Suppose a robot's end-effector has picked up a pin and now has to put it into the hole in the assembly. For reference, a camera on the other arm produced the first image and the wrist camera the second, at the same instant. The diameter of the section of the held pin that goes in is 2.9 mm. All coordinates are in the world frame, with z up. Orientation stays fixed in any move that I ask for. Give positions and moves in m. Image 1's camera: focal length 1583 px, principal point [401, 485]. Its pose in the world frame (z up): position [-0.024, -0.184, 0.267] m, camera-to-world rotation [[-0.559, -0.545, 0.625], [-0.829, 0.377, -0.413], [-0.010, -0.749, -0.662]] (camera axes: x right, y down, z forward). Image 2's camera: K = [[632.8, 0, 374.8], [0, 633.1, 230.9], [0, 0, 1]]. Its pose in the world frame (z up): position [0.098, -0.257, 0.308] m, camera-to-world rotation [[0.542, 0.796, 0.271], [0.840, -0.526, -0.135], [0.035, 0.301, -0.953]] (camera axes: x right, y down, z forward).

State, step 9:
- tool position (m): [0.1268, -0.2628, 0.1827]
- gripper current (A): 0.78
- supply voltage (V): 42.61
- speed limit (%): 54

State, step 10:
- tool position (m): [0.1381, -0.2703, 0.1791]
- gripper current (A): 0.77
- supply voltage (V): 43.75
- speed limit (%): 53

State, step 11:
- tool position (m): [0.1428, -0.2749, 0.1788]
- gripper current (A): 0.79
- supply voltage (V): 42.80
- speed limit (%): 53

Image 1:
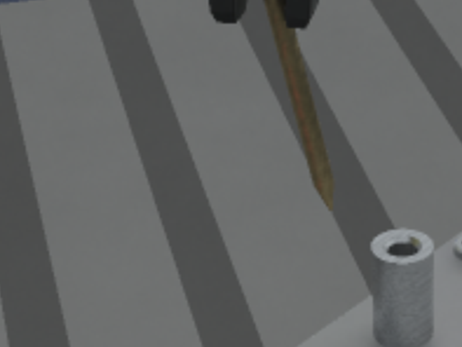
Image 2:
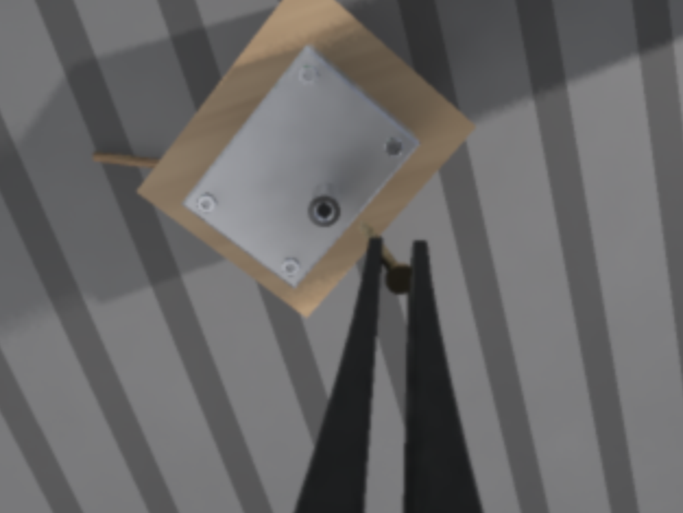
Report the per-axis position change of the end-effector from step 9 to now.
[0.0160, -0.0121, -0.0039]

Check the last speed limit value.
53%

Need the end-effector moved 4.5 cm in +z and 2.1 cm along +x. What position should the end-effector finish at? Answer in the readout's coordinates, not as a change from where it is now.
[0.1638, -0.2749, 0.2238]
